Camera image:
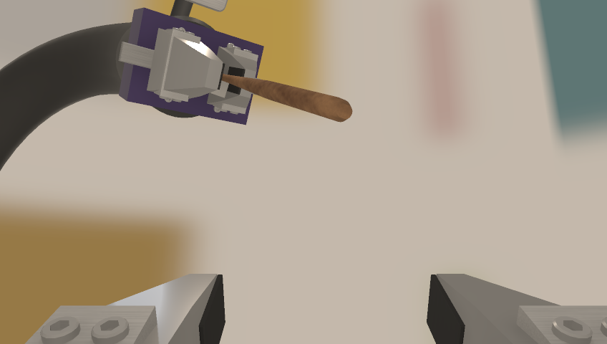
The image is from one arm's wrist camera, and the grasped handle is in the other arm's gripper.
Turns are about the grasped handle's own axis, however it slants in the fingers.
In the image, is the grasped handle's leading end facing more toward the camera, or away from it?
Toward
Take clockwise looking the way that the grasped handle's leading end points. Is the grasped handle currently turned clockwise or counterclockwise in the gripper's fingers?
Counterclockwise
